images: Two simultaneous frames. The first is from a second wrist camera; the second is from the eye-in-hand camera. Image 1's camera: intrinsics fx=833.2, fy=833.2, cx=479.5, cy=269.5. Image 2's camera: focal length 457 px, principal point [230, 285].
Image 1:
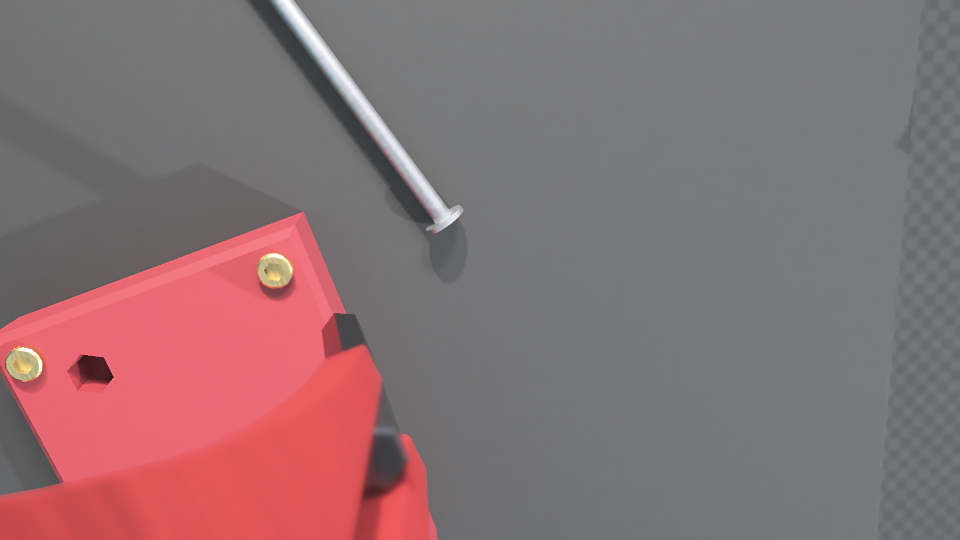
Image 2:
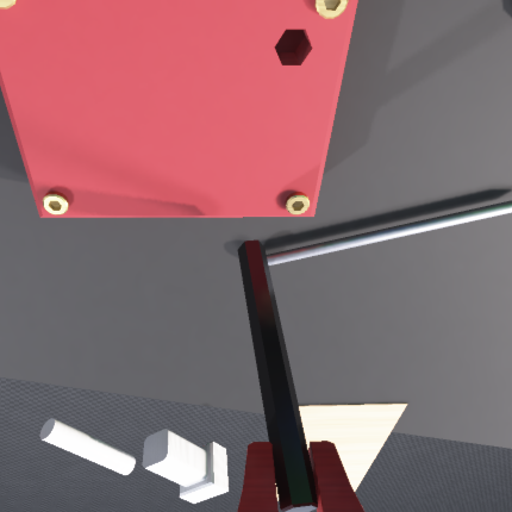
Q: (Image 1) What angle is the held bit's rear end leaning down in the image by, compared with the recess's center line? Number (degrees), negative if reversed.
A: -6
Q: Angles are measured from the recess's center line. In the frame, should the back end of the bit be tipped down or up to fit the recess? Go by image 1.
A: down
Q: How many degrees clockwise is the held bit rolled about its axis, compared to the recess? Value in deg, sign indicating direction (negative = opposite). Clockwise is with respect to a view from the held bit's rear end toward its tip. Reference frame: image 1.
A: -3
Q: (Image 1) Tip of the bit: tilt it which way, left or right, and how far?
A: 6° to the right
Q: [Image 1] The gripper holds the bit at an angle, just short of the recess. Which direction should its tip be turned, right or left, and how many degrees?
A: Right, 6 degrees
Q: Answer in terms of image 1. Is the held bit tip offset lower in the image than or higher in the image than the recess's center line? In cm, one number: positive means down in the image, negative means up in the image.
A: -0.87
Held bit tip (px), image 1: [342, 330]
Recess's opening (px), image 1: [90, 374]
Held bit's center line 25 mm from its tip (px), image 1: [352, 369]
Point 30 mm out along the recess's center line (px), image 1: [9, 455]
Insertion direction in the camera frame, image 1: [-0.10, -0.23, 0.97]
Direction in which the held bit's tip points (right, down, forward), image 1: [-0.21, -0.13, 0.97]
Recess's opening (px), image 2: [293, 47]
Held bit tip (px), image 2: [250, 247]
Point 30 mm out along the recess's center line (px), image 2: [326, 114]
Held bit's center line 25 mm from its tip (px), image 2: [267, 335]
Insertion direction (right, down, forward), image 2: [-0.06, -0.69, 0.72]
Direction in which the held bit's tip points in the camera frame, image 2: [-0.11, -0.78, 0.61]
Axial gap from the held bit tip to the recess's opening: 0.82 cm
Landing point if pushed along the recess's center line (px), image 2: [247, 226]
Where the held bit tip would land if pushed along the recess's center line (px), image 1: [345, 316]
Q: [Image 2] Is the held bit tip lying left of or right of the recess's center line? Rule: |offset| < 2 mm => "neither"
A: Left
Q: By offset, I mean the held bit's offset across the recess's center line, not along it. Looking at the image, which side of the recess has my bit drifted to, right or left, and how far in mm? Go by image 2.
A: Left, 18.7 mm
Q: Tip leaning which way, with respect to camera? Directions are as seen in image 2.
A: Toward the camera.
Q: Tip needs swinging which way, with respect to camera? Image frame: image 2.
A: Away from the camera.
